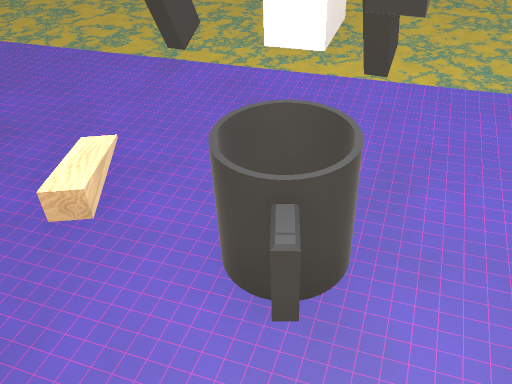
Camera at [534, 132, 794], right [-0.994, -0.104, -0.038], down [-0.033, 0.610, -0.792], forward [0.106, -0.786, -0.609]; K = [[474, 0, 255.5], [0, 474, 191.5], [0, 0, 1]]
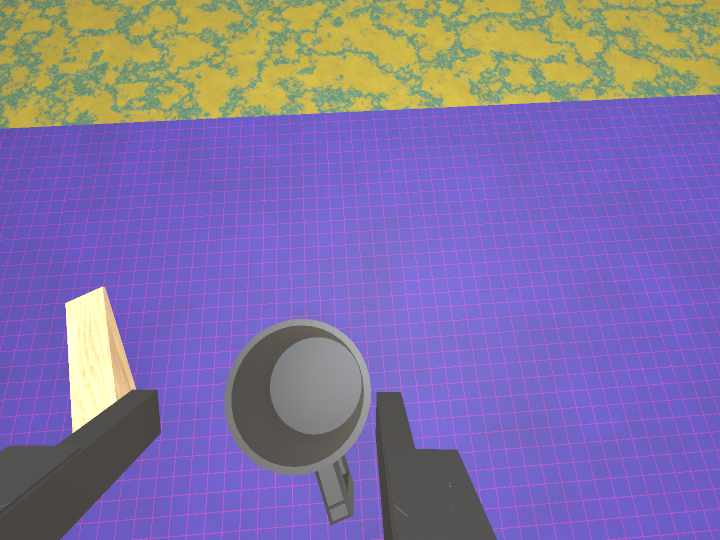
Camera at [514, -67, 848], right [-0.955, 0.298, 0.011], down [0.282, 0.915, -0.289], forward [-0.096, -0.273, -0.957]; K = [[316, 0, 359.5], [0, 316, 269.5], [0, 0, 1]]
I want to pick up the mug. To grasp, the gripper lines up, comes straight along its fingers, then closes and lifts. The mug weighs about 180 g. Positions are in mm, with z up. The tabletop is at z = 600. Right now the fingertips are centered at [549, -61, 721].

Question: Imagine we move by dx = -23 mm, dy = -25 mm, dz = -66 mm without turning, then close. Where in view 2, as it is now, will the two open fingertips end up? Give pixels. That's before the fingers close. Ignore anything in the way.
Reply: [260, 338] and [393, 340]

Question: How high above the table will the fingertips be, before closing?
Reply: 56 mm

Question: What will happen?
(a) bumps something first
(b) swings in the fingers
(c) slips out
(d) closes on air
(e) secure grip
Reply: a

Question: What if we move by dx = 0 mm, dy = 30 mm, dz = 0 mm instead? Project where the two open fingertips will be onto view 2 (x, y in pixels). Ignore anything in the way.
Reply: [170, 502] and [403, 504]

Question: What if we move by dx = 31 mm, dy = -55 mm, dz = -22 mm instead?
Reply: [105, 305] and [273, 307]
